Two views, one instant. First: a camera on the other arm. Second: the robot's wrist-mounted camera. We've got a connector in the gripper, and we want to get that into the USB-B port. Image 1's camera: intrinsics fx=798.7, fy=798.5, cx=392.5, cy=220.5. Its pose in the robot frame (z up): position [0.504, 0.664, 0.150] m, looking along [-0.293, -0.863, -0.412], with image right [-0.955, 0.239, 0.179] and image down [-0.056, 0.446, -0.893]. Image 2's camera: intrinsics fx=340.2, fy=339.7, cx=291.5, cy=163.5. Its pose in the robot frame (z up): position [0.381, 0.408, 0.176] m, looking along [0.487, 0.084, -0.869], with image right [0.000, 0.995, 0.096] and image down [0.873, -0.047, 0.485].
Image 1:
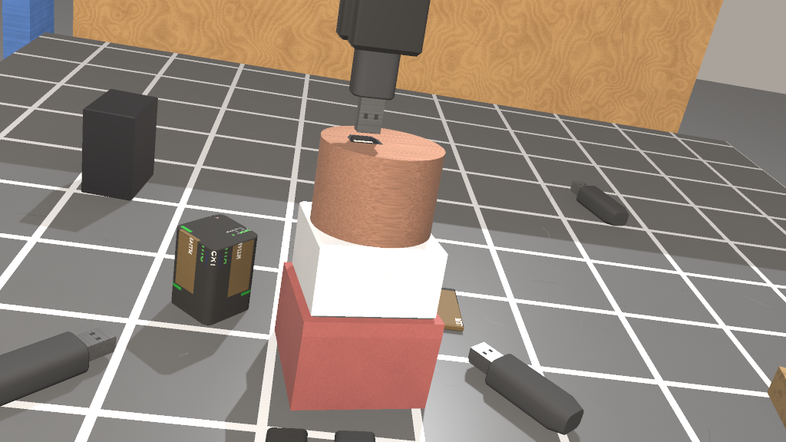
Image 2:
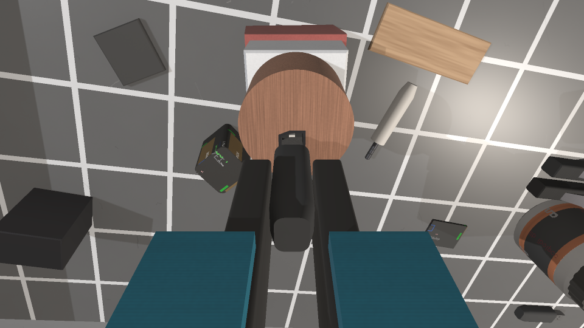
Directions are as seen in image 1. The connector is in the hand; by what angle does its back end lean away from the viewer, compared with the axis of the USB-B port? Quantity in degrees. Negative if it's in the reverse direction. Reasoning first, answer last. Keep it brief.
Tip at [366, 130]
20 mm back along its center line: [374, 71]
If it were straight, that would be at [374, 71]
The difference has a component of 0.1 px toward the viewer
At about 0.46 px/mm, that's 0.1 / 0.46 = 0.2 mm
Its back end leans asin(0.2 / 20) = 1° that way, so its tip points away from the viewer
So: -1
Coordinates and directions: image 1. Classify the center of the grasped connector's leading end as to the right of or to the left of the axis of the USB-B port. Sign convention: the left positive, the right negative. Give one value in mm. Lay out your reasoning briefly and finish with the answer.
Tip at [366, 130], USB-B port at [363, 139]
Gap along the axis ≈ 3.1 mm
Pushed straight in, it lands at [364, 139]
Its miss has a component of 1.0 px to the right
Scale that way ≈ 2.99 px/mm
Offset = 1.0 / 2.99 = 0.3 mm
So: -0.3
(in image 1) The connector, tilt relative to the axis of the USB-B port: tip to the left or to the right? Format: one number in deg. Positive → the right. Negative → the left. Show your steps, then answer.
Tip at [366, 130]
20 mm back along its center line: [374, 71]
If it were straight, that would be at [374, 71]
The difference has a component of 0.1 px to the left
At about 3.07 px/mm, that's 0.1 / 3.07 = 0.0 mm
Its back end leans asin(0.0 / 20) = 0° that way
So: 0
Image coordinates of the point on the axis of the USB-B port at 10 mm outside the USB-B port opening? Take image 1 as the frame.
[368, 110]
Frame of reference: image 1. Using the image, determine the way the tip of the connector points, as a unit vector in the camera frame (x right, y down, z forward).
[-0.15, 0.93, 0.33]
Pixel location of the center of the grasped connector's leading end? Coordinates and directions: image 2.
[291, 146]
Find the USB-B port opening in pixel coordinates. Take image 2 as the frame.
[292, 143]
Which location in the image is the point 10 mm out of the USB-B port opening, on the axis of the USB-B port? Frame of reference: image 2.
[291, 156]
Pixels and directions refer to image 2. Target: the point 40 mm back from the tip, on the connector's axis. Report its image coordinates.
[291, 214]
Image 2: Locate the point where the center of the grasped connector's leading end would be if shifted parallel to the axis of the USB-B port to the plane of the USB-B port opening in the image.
[292, 143]
